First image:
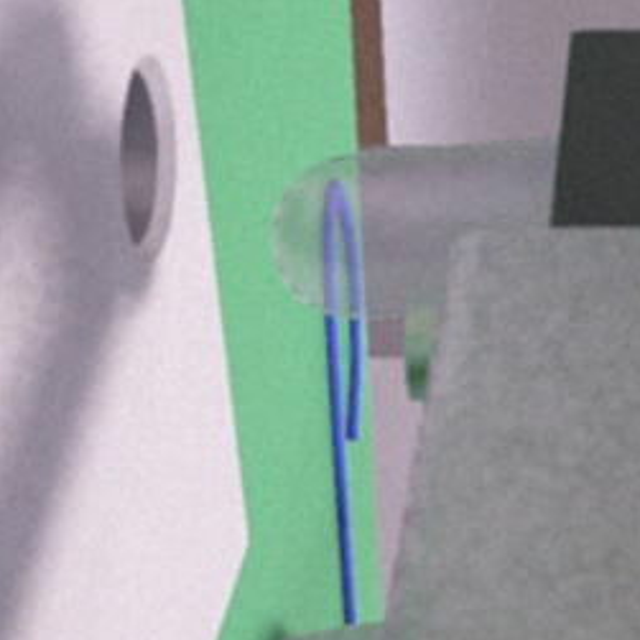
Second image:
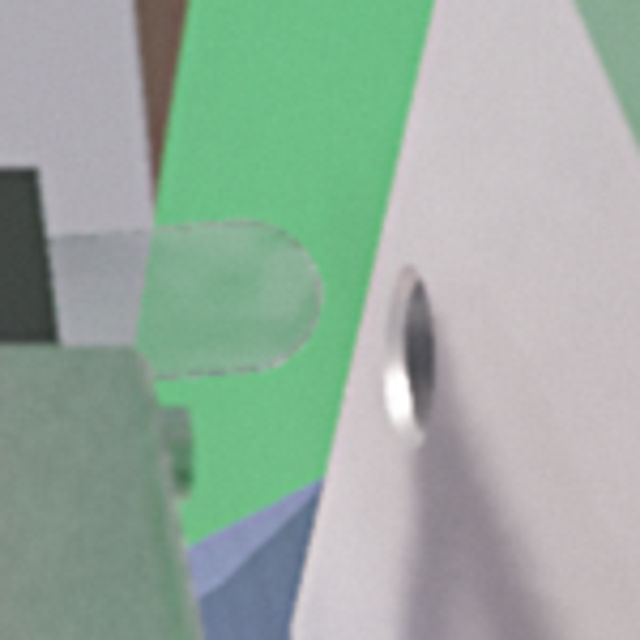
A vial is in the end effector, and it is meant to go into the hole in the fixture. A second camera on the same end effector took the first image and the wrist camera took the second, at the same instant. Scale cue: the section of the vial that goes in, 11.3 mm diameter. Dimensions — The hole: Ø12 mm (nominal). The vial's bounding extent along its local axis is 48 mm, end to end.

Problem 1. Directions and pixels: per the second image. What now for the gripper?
Swing the vial's tail end 5 deg up in the image and 4 deg closer to the camera, pivoting on its tip. Shift the vial 5.1 mm down in the image and 4.6 mm farther from the camera. Then slide it straight in.
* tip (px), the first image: [276, 243]
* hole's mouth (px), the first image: [150, 157]
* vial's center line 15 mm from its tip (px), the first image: [491, 223]
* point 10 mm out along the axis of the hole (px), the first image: [298, 156]
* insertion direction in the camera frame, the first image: [-1.00, 0.01, 0.01]
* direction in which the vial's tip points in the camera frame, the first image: [-0.99, 0.09, 0.07]
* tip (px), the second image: [319, 288]
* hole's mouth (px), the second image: [409, 356]
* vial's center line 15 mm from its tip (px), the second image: [115, 307]
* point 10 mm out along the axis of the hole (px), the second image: [277, 357]
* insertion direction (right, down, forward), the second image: [1.00, -0.01, -0.01]
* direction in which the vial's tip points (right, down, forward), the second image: [0.99, -0.09, -0.07]
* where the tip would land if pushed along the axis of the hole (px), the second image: [424, 288]
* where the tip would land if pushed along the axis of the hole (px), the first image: [164, 244]
